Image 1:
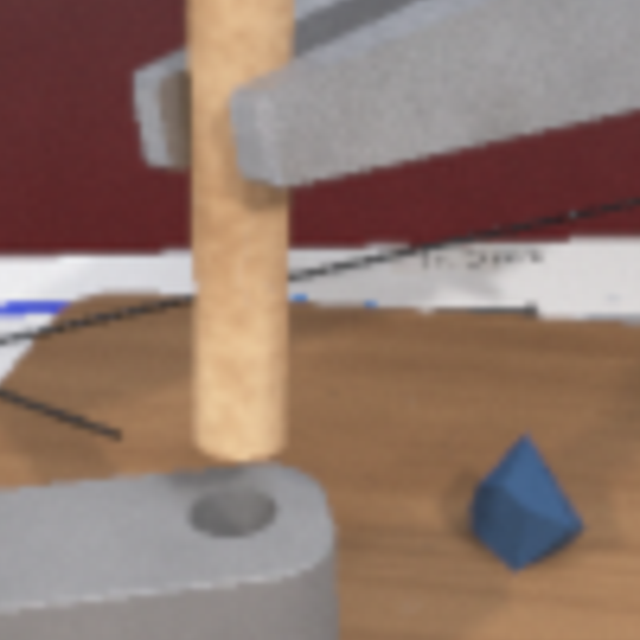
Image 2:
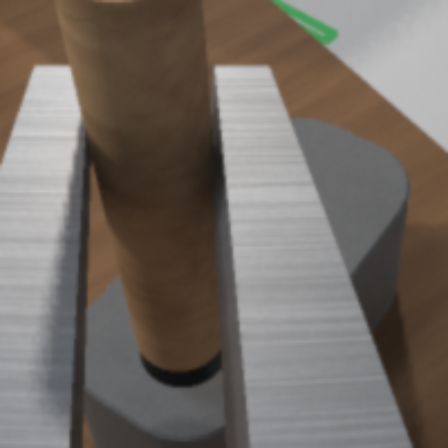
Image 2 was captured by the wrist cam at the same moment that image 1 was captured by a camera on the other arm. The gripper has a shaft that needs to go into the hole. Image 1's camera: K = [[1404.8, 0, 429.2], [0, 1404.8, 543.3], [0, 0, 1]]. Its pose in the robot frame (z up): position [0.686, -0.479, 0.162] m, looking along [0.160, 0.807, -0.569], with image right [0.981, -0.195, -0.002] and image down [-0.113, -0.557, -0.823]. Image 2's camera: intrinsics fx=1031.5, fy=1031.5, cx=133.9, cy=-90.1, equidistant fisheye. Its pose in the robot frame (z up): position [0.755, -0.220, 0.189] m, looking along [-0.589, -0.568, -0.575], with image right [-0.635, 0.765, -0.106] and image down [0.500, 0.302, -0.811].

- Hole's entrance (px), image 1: (232, 512)
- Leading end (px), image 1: (240, 440)
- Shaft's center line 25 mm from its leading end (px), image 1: (241, 291)
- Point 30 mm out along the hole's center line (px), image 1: (216, 348)
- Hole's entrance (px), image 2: (183, 350)
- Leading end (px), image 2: (180, 329)
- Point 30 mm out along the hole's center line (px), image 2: (169, 248)
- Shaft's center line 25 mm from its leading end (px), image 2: (168, 255)
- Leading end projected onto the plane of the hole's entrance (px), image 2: (185, 366)
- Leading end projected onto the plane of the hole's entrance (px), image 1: (246, 503)

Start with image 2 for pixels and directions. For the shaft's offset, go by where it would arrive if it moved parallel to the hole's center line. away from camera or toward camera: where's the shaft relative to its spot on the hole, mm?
toward camera, 3.4 mm

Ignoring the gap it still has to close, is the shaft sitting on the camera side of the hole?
Yes

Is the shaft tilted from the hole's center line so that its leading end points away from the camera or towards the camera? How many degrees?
7° away

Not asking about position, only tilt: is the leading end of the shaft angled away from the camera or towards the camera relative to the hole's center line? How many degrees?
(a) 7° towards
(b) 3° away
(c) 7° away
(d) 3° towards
c

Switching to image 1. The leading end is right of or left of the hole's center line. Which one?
Right

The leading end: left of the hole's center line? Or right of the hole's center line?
Right
